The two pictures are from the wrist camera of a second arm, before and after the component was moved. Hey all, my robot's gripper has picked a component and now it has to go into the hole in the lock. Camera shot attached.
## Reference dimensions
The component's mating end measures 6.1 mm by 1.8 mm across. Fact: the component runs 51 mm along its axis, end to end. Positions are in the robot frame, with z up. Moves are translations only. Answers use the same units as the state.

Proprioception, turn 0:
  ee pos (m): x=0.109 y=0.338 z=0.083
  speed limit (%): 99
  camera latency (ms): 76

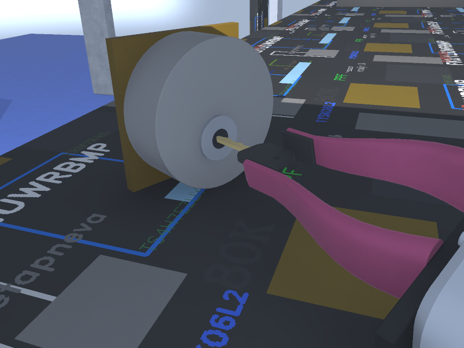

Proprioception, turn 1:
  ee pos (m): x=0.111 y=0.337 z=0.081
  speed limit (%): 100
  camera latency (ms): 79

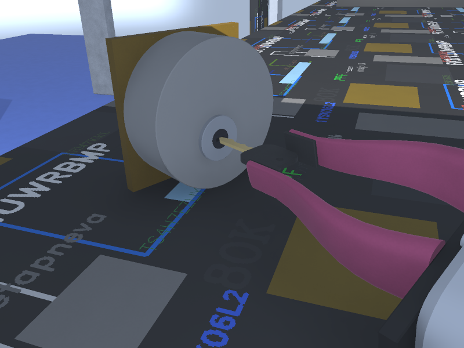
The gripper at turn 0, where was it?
x=0.109 y=0.338 z=0.083

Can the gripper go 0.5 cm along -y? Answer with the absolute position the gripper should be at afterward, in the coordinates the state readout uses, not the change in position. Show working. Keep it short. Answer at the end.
Now at x=0.111 y=0.337 z=0.081
Move by x=0.000 y=-0.005 z=0.000
x: 0.111 + 0.000 = 0.111
y: 0.337 - 0.005 = 0.332
z: 0.081 + 0.000 = 0.081
Answer: x=0.111 y=0.332 z=0.081
